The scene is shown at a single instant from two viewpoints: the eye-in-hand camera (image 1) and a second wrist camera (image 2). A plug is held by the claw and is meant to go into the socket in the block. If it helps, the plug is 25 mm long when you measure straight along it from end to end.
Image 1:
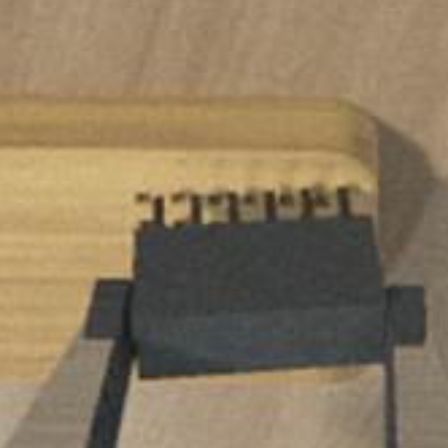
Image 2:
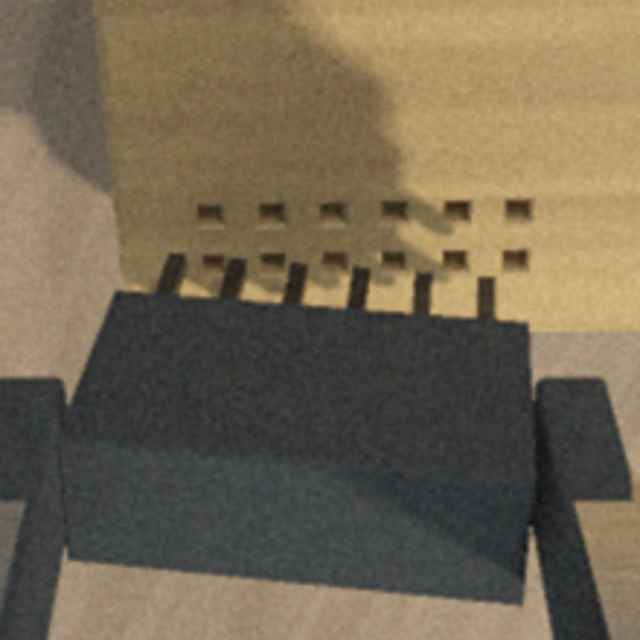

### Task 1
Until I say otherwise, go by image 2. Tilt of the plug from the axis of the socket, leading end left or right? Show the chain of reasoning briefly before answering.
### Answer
Leading end at x=329, y=297
20 mm back along its center line: x=300, y=470
If it were straight, that would be at x=335, y=480
The difference has a component of 34.4 px left
At about 14.3 px/mm, that's 34.4 / 14.3 = 2.4 mm
Its back end leans asin(2.4 / 20) = 7° that way, so its leading end points right
Answer: Right

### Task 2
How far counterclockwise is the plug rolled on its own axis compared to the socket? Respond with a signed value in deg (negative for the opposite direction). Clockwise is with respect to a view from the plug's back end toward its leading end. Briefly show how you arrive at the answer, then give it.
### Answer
Across its leading end, its midline runs from x=170, y=285 to x=493, y=310
Matched to the socket, that would run from x=170, y=288 to x=494, y=307
So it's rolled about 1° clockwise
Answer: -1

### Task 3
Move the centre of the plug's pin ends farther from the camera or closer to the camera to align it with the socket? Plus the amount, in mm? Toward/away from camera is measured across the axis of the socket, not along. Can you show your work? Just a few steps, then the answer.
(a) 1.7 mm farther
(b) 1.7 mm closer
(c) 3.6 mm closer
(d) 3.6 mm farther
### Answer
Image 2: leading end at x=329, y=297, socket at x=363, y=239
Image 1: leading end at x=251, y=208, socket at x=233, y=214
Let g be the gap along the axis, d the offset away from image 2's camera, and s the offset to the right in image 2
s ≈ -3.0 mm
In image 2 it looks 4.6 mm out along the axis: 0.6 g + 0.8 d + 0.02 s = 4.6
In image 1 it looks -1.1 mm out along the axis: 0.66 g - 0.74 d + 0.14 s = -1.1
Solving: g = 3.0 mm, d = 3.6 mm
Answer: c

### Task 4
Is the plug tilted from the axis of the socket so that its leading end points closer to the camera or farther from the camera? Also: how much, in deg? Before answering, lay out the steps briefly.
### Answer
Leading end at x=329, y=297
20 mm back along its center line: x=300, y=470
If it were straight, that would be at x=335, y=480
The difference has a component of 9.9 px closer to the camera
At about 10.5 px/mm, that's 9.9 / 10.5 = 0.9 mm
Its back end leans asin(0.9 / 20) = 3° that way, so its leading end points farther from the camera
Answer: Farther, 3 deg

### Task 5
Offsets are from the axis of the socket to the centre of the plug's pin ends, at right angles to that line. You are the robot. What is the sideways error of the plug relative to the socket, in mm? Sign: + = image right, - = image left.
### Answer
-3.0 mm

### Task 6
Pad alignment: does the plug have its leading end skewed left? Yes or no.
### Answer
No

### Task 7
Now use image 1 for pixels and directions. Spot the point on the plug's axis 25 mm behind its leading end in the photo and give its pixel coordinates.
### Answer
x=261, y=343

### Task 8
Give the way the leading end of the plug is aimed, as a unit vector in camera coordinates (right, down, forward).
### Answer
[-0.11, -0.61, 0.78]

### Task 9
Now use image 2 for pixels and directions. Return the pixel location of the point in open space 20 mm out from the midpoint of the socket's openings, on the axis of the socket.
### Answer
x=374, y=410

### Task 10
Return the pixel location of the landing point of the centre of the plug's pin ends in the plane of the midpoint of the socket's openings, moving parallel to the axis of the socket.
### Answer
x=329, y=275

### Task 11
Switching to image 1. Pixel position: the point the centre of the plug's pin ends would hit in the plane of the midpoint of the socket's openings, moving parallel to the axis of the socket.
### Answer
x=252, y=194

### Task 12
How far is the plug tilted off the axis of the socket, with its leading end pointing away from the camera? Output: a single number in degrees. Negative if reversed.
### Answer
-1
